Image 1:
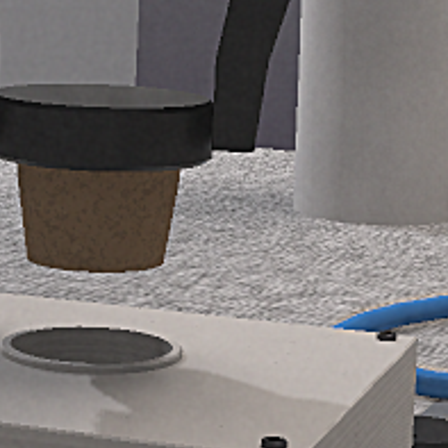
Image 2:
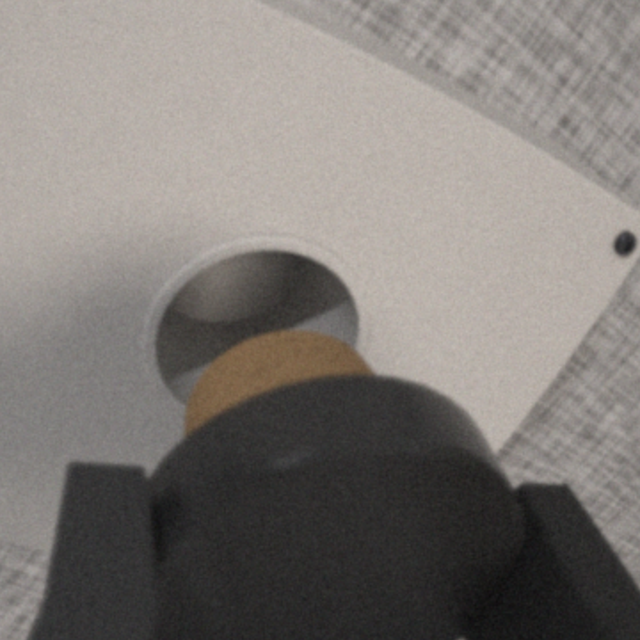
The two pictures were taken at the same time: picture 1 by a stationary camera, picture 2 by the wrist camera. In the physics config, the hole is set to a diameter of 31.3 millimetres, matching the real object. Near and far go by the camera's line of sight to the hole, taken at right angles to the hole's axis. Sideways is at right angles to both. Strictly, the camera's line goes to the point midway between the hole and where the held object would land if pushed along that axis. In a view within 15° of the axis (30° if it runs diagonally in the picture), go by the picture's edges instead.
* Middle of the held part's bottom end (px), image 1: [95, 259]
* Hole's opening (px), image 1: [91, 344]
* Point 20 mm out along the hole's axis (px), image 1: [95, 241]
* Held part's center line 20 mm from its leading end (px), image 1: [99, 156]
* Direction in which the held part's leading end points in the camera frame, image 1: [-0.04, 1.00, 0.09]
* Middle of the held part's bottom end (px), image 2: [282, 413]
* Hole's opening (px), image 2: [259, 343]
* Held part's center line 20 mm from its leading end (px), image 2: [315, 521]
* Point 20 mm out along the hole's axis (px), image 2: [287, 428]
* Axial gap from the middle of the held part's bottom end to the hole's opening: 16.6 mm
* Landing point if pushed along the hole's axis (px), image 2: [259, 343]
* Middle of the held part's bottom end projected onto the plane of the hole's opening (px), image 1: [91, 344]

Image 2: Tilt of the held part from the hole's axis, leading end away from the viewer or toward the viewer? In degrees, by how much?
0.0 deg

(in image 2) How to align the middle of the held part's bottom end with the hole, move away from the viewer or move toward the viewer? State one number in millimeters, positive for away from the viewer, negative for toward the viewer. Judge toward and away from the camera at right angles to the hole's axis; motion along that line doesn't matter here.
-0.1

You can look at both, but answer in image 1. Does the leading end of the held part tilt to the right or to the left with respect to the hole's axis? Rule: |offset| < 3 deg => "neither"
neither
